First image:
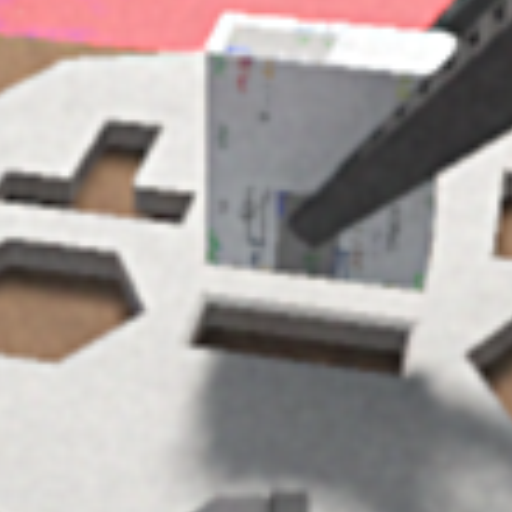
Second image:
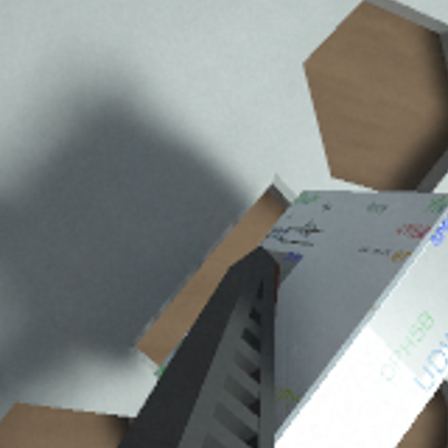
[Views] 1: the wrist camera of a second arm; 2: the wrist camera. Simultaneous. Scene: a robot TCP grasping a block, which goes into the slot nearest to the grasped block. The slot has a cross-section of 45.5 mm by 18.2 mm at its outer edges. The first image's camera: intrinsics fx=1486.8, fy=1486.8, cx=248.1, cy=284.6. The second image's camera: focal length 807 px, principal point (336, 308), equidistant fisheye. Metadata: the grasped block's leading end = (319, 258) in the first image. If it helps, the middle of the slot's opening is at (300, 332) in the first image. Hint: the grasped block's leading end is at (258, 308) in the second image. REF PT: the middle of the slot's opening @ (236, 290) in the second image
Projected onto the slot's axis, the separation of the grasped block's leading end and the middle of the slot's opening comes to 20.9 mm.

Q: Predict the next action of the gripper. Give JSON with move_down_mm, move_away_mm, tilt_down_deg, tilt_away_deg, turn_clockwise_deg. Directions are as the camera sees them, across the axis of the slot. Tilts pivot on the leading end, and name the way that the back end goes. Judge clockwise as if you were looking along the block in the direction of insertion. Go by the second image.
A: {"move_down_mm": -2.1, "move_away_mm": 4.2, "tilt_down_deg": 0, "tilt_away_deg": 0, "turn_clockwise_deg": 0}
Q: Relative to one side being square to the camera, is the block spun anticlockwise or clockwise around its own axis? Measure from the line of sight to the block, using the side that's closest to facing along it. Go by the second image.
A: clockwise
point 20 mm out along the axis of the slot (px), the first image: (304, 252)
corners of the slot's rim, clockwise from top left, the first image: (205, 295), (412, 323), (402, 372), (185, 342)
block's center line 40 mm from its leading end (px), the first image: (329, 77)
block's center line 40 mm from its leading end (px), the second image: (377, 345)
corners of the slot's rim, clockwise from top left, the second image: (275, 183), (328, 239), (199, 400), (137, 347)
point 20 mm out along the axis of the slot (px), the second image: (278, 302)
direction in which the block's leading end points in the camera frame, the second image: [-0.51, -0.13, 0.85]
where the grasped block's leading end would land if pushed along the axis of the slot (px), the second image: (216, 295)
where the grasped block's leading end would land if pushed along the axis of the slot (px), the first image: (315, 342)
